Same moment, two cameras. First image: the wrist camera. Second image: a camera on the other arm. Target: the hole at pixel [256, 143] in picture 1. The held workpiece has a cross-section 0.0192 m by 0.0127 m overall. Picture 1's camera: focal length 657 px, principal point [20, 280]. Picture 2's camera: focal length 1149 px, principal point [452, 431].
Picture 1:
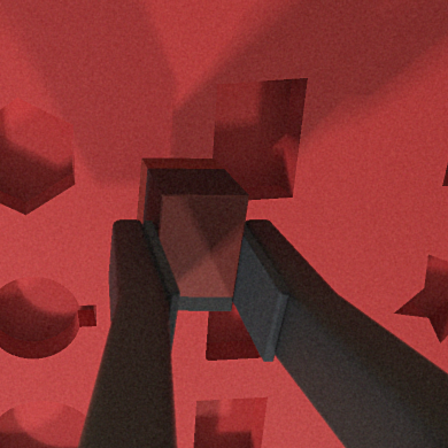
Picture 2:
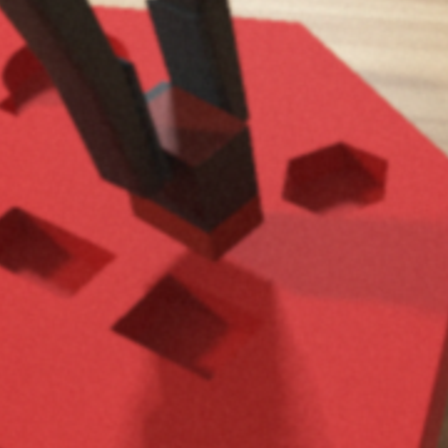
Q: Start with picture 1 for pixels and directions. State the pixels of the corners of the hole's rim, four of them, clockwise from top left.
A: [217, 84], [307, 77], [292, 197], [209, 202]
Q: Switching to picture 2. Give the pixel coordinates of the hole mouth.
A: [188, 324]
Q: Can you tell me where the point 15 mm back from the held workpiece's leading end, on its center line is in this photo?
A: [184, 152]
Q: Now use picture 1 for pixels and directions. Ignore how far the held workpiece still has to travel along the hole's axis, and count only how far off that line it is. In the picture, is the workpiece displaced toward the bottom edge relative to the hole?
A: Yes
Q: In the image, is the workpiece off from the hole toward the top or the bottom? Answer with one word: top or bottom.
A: bottom
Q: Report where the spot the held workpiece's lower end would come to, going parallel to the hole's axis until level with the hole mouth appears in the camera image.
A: [165, 197]
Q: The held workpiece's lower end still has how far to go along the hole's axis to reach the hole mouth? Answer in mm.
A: 6.5 mm
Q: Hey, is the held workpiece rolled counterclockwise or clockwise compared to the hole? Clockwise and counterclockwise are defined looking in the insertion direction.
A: Clockwise
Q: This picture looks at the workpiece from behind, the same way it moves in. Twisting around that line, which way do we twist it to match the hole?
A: Counterclockwise.
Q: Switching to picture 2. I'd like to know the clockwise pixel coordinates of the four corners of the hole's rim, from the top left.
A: [107, 329], [168, 272], [268, 320], [209, 381]
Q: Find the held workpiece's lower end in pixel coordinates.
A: [199, 220]
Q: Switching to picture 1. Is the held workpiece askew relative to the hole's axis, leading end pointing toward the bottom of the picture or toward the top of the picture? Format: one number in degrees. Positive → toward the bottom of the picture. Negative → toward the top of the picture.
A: 2
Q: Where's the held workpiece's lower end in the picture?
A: [172, 209]
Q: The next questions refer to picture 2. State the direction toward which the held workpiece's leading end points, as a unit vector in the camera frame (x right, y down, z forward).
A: [-0.02, 0.60, 0.80]
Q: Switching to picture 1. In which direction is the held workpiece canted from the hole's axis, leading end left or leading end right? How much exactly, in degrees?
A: 1° right
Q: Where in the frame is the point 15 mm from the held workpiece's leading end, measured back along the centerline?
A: [189, 240]
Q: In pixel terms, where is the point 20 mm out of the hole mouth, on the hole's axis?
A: [296, 178]
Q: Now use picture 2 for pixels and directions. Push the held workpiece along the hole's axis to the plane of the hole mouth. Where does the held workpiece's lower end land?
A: [206, 247]
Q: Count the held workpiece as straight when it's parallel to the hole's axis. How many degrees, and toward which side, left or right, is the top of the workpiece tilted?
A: 2 degrees, right
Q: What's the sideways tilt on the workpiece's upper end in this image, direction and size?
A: Right, 2°
